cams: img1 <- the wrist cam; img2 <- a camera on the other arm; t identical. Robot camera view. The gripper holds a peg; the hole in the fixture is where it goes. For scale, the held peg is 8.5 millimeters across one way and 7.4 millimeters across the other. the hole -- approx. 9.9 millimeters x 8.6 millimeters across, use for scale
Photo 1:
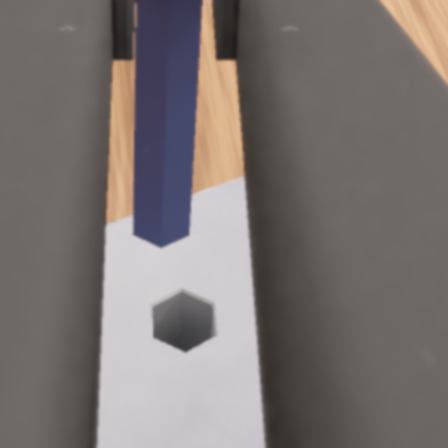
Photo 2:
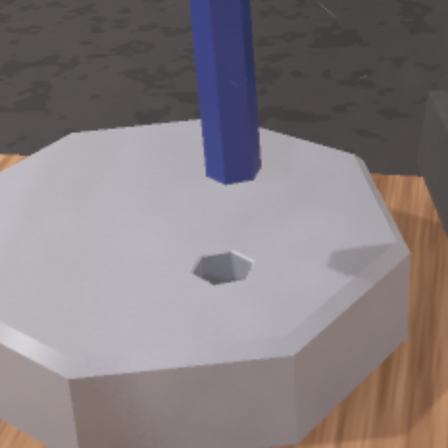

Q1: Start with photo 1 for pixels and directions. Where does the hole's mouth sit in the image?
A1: [183, 319]
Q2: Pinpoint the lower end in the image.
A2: [161, 222]
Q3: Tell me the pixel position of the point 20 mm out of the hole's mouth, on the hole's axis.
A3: [185, 220]
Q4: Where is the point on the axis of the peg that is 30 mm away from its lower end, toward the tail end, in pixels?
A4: [167, 43]
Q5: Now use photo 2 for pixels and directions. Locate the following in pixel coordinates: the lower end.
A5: [233, 171]
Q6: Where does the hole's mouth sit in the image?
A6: [222, 266]
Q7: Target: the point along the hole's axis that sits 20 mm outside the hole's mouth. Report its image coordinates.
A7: [215, 156]
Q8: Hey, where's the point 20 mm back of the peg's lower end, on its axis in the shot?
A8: [223, 48]
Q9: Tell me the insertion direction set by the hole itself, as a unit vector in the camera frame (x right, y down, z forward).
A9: [0.10, 0.88, 0.46]
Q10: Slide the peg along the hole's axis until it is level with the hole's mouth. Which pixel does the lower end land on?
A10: [239, 273]
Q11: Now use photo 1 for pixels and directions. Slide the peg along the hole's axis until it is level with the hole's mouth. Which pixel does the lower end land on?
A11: [160, 312]
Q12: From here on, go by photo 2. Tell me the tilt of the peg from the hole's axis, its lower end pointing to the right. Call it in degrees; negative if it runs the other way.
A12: +1
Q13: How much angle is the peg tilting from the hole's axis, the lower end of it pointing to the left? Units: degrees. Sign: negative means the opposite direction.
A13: -1
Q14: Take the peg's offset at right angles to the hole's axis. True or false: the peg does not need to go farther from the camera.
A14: False
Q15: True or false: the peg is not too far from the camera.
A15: True
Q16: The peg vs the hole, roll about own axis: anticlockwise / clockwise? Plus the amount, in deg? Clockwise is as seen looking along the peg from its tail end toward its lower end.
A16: Clockwise, 2 degrees
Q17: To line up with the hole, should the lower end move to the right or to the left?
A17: Left
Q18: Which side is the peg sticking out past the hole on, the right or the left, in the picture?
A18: right
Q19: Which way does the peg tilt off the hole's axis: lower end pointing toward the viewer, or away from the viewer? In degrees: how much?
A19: 0 degrees
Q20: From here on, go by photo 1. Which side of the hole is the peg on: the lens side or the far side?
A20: the far side
